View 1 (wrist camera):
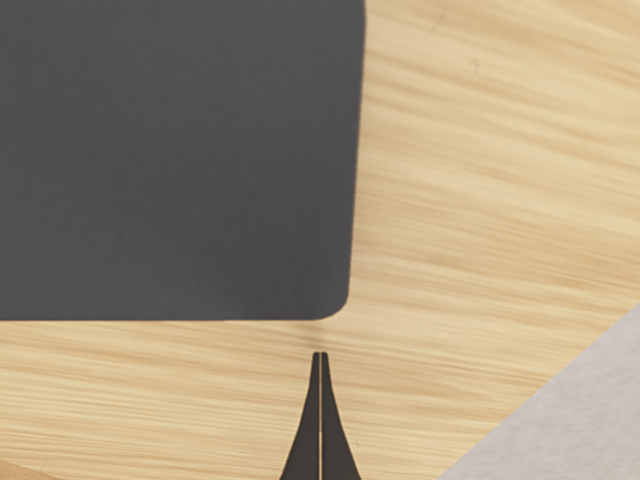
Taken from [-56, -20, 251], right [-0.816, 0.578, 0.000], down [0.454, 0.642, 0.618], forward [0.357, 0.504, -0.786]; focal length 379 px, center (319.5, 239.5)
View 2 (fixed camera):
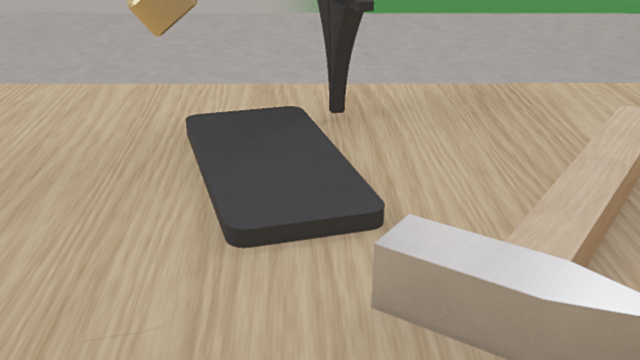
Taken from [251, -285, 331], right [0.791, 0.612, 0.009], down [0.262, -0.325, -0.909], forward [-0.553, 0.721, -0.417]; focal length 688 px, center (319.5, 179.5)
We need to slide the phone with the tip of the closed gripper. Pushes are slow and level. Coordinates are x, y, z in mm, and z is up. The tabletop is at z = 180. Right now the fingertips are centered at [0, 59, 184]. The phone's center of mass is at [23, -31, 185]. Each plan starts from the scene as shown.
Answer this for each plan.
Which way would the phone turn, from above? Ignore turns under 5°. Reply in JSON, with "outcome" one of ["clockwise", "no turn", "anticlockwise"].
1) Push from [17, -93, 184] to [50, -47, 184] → {"outcome": "anticlockwise"}
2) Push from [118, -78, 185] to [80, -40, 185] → {"outcome": "anticlockwise"}
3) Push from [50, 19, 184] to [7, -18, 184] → {"outcome": "anticlockwise"}
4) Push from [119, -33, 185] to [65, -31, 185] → {"outcome": "clockwise"}
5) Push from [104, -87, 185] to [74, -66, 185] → {"outcome": "no turn"}
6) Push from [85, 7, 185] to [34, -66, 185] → {"outcome": "clockwise"}
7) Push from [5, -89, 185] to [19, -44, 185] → {"outcome": "no turn"}
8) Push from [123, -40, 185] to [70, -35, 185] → {"outcome": "clockwise"}
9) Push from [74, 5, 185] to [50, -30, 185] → {"outcome": "clockwise"}
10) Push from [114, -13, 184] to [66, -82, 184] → {"outcome": "clockwise"}
